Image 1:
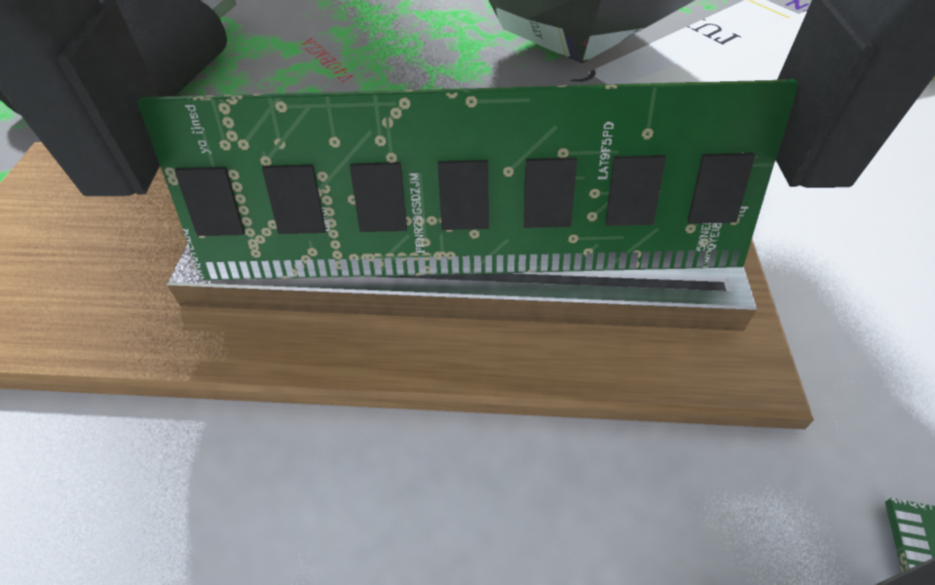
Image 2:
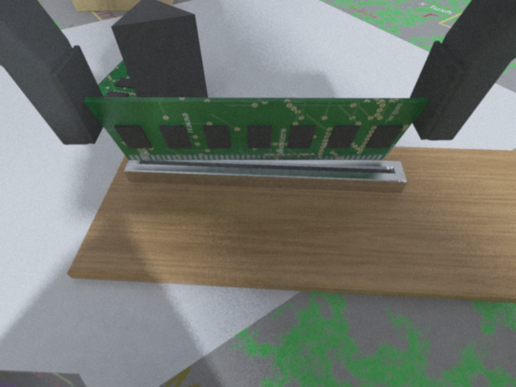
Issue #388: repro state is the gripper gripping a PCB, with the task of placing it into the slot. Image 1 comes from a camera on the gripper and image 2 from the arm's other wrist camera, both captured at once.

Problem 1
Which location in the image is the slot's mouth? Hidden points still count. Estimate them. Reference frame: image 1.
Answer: [457, 273]
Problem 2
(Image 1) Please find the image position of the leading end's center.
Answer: [470, 272]
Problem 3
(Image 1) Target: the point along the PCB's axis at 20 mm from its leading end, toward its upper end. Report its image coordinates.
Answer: [467, 170]
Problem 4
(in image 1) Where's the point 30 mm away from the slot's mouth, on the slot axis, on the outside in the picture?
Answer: [452, 140]
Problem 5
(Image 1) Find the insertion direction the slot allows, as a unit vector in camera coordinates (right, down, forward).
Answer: [0.01, 0.63, 0.78]
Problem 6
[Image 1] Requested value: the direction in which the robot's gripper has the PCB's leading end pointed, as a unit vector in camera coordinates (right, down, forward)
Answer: [0.03, 0.81, 0.59]
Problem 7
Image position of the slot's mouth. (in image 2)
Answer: [263, 165]
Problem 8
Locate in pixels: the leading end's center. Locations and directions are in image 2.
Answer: [256, 158]
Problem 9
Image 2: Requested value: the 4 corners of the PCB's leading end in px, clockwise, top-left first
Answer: [136, 157], [376, 156], [377, 160], [135, 160]
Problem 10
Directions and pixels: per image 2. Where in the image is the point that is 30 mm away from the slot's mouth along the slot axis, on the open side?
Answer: [263, 97]
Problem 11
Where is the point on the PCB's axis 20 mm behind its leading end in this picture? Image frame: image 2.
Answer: [257, 127]
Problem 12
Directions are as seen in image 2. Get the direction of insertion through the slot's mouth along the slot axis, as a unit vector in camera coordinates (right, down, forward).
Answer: [0.01, 0.63, 0.78]
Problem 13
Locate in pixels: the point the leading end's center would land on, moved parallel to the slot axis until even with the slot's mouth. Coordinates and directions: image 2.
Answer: [256, 162]
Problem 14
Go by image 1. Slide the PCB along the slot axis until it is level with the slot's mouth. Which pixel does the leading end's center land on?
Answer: [470, 279]
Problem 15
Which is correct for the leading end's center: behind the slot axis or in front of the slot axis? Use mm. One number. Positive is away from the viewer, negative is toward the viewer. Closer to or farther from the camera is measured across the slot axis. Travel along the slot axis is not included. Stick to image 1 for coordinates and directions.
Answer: -2
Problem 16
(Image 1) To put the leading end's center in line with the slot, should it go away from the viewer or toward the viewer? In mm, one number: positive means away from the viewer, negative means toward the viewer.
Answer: 2
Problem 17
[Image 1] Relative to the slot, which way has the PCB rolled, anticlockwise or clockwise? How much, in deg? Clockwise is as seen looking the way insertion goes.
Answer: anticlockwise, 4 deg
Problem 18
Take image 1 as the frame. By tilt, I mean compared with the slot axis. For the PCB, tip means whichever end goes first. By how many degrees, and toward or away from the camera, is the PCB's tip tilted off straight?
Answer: 15 degrees, toward the camera.
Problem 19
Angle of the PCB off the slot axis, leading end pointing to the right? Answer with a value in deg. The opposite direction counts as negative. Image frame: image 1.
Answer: 1
